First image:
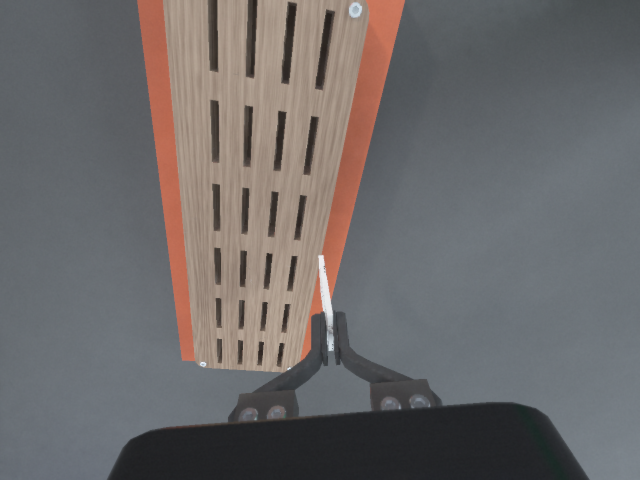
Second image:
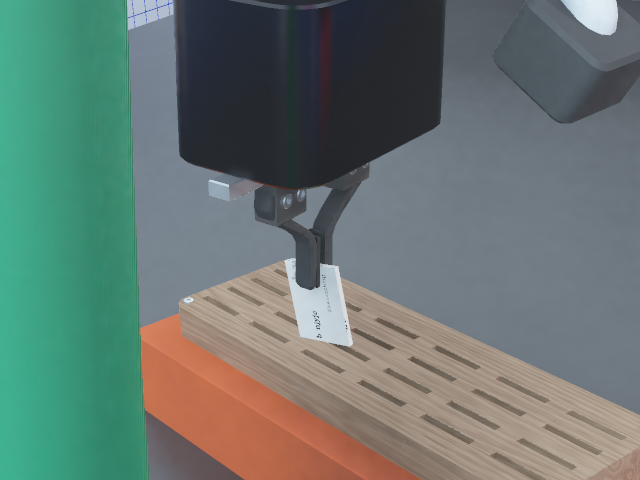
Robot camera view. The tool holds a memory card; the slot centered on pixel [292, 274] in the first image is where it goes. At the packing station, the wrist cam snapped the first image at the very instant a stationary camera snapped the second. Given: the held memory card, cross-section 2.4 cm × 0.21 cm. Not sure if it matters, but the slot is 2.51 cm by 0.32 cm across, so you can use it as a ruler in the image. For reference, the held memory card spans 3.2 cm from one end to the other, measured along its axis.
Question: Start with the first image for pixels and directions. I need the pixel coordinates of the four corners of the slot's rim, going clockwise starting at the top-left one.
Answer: x=291, y=255, x=297, y=256, x=292, y=291, x=286, y=291
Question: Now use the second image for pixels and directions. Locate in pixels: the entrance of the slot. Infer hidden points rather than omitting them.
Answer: x=322, y=360
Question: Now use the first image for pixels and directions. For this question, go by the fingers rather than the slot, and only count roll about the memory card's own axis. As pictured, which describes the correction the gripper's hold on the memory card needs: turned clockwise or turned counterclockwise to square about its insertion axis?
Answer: It needs to be turned counterclockwise.
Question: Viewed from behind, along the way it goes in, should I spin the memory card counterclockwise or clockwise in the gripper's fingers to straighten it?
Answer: counterclockwise
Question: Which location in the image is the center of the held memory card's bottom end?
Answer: x=321, y=274
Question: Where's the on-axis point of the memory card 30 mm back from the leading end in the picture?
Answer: x=330, y=329
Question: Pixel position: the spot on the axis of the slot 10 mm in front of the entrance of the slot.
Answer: x=291, y=286
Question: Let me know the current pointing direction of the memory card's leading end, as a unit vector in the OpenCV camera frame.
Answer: [-0.10, -0.64, 0.76]
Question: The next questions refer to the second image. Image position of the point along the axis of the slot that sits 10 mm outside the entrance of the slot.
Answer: x=321, y=338
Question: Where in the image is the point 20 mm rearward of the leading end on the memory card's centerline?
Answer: x=316, y=292
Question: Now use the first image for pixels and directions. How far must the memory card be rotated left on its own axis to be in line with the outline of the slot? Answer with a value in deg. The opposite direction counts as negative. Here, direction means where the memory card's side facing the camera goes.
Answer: -12
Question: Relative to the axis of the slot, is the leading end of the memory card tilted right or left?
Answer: left
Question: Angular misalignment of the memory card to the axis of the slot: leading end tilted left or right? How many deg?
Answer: left, 4 degrees
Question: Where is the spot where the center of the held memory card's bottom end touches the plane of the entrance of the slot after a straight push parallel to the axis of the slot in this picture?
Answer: x=319, y=248
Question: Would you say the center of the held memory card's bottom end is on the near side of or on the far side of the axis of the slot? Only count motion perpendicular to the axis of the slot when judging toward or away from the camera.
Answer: near side
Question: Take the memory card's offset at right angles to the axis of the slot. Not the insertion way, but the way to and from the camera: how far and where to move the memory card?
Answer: 17.1 mm farther from the camera
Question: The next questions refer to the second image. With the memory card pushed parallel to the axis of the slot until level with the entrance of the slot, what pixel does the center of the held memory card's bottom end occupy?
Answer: x=329, y=388
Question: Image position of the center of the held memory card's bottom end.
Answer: x=326, y=340
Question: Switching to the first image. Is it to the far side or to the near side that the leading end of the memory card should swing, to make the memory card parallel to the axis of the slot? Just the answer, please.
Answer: far side
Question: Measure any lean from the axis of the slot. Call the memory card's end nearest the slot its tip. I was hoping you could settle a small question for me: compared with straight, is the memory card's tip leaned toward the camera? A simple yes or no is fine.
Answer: Yes
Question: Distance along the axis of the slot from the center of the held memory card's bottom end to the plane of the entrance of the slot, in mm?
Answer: 20.7 mm
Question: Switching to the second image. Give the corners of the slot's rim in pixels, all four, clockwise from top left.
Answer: x=299, y=351, x=305, y=348, x=345, y=370, x=339, y=373
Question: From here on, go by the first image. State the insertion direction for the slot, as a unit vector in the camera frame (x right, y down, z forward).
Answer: [-0.04, -0.55, 0.84]
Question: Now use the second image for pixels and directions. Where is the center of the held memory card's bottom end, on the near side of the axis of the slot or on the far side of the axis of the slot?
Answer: near side
